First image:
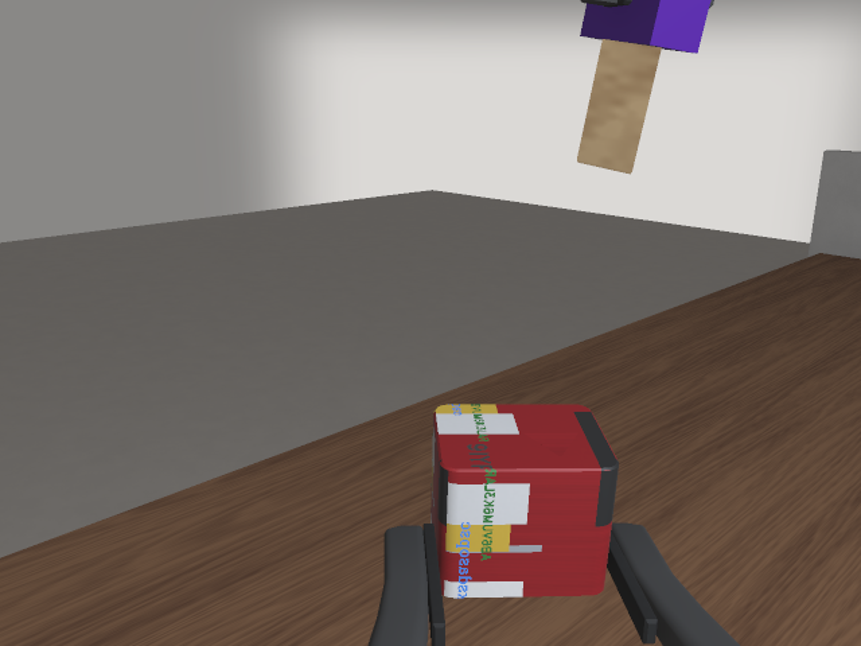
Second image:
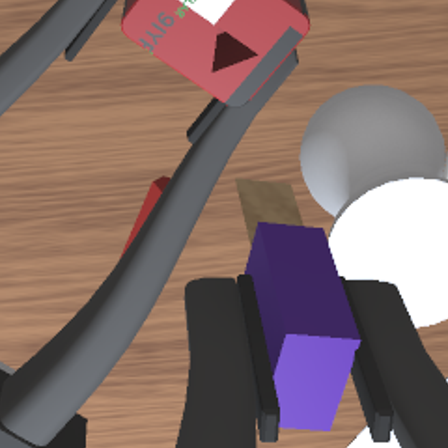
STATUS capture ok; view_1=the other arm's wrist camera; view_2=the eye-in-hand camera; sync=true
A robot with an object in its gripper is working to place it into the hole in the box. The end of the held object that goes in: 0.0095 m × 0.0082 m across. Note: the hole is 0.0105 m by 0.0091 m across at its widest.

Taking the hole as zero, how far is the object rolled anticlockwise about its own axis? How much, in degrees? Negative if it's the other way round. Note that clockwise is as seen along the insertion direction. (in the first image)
26.0
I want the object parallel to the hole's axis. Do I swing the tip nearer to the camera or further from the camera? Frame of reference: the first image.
Further
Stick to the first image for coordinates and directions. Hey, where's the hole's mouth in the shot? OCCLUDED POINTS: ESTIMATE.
(554, 440)
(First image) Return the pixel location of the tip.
(608, 167)
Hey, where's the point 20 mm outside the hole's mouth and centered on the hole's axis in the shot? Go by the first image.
(562, 341)
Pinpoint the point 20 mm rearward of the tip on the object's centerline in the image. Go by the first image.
(638, 39)
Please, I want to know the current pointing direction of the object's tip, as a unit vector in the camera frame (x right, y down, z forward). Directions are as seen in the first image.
[-0.15, 0.93, 0.33]
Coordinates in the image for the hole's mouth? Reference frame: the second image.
(229, 51)
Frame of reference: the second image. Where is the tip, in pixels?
(259, 193)
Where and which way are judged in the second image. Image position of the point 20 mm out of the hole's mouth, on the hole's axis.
(231, 93)
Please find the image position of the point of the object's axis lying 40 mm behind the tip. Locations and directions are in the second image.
(304, 368)
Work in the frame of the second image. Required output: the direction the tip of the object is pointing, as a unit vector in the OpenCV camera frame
[-0.09, -0.47, 0.88]
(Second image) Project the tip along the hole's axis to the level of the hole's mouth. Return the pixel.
(247, 66)
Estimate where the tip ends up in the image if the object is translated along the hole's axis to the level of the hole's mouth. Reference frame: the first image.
(581, 441)
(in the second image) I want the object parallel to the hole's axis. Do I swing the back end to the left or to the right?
Left
